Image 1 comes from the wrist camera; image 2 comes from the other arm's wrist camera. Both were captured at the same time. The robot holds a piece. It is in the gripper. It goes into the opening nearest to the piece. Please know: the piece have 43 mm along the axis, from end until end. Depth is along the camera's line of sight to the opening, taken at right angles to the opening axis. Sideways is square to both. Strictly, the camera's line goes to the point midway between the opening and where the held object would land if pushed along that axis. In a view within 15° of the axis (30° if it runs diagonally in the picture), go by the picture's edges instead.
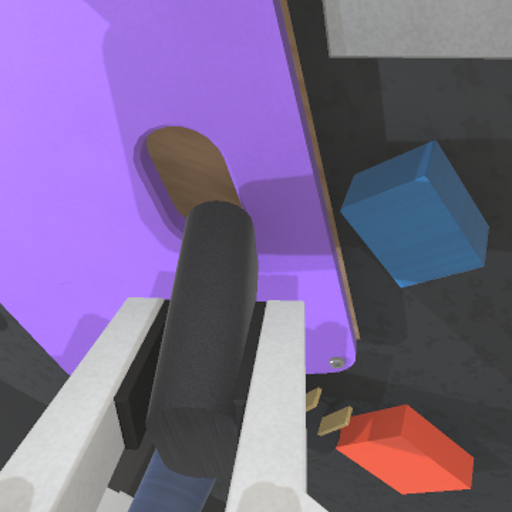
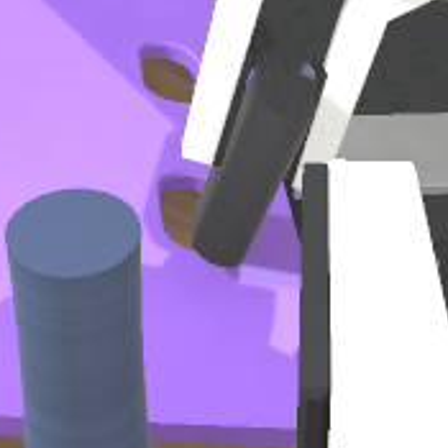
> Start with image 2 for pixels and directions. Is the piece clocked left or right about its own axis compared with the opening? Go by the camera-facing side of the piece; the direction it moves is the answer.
left
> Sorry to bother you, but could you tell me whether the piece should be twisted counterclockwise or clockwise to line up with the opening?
Counterclockwise
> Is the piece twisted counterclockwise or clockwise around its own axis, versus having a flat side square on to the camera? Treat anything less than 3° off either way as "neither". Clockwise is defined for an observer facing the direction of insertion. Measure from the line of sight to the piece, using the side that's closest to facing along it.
counterclockwise
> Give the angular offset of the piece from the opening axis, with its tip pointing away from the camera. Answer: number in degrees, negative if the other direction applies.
+1
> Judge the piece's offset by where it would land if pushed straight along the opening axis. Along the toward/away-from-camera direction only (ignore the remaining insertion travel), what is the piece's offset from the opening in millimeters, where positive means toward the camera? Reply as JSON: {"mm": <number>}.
{"mm": 9.8}
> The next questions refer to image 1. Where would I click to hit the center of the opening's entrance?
[193, 193]
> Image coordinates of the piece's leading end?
[224, 248]
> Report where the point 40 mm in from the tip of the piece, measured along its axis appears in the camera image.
[201, 428]
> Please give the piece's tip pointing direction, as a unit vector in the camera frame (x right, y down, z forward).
[-0.04, -0.75, 0.66]
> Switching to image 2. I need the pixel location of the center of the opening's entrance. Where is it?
[196, 210]
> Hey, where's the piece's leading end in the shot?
[221, 228]
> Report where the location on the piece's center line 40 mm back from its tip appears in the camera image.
[282, 94]
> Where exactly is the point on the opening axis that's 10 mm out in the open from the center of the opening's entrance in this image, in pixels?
[206, 177]
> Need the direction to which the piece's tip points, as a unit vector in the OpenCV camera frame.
[-0.36, 0.76, 0.54]
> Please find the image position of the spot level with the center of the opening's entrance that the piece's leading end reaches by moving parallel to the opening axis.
[216, 243]
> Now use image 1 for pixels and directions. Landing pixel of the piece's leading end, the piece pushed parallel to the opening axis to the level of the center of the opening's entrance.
[227, 234]
